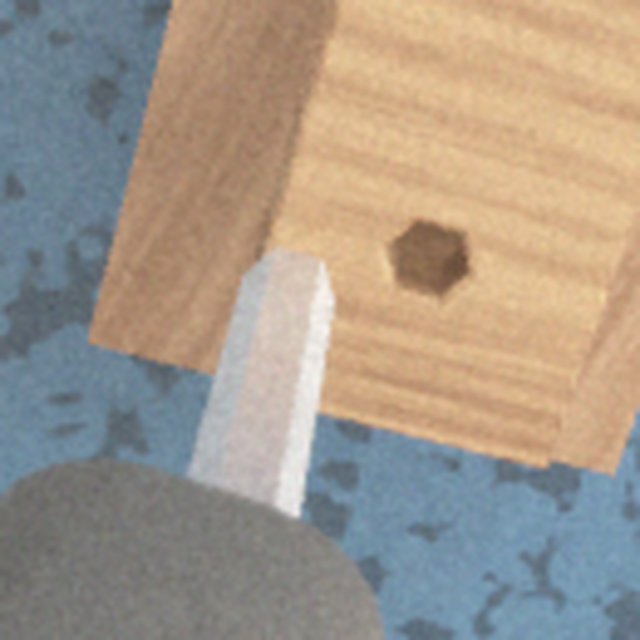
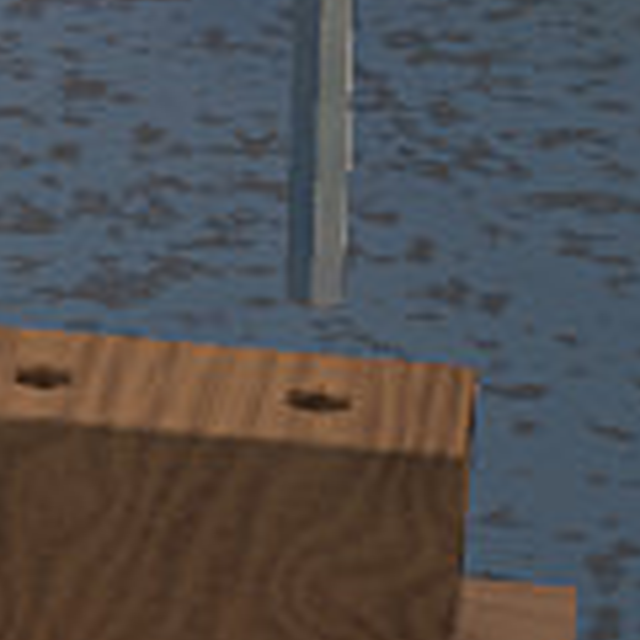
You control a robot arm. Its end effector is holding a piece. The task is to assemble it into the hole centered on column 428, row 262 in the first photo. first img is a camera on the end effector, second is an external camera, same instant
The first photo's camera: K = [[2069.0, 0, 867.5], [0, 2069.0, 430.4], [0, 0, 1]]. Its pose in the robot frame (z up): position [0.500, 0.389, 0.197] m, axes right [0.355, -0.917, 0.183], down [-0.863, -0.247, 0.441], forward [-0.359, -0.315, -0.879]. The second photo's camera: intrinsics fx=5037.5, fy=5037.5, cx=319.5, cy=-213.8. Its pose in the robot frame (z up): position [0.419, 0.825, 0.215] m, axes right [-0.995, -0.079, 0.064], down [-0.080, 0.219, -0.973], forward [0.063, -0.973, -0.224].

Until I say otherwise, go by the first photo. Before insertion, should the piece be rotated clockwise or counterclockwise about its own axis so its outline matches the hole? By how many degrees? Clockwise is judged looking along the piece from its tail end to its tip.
0 degrees
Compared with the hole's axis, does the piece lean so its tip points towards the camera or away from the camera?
away
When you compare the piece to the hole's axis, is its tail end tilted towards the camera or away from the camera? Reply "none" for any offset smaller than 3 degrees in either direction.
none
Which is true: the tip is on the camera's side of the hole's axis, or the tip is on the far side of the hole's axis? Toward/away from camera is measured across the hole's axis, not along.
camera's side
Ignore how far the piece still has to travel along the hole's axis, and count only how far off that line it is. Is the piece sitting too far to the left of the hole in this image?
Yes
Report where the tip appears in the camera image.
(289, 286)
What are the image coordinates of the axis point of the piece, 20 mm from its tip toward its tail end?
(263, 405)
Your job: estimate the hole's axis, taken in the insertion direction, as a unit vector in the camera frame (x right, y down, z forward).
[-0.18, -0.44, 0.88]
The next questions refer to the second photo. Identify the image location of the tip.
(314, 300)
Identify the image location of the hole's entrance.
(321, 400)
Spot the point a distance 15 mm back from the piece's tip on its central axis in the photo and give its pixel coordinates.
(319, 145)
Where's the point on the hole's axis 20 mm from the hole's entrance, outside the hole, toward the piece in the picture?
(335, 198)
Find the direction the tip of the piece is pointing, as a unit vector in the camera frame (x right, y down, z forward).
[-0.03, 0.97, 0.24]
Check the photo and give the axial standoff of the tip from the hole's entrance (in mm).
13.1
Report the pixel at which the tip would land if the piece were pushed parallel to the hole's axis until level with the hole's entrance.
(305, 434)
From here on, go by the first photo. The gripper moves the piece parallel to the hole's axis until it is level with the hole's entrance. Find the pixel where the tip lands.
(300, 217)
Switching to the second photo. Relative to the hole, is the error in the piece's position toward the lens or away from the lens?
Toward the lens
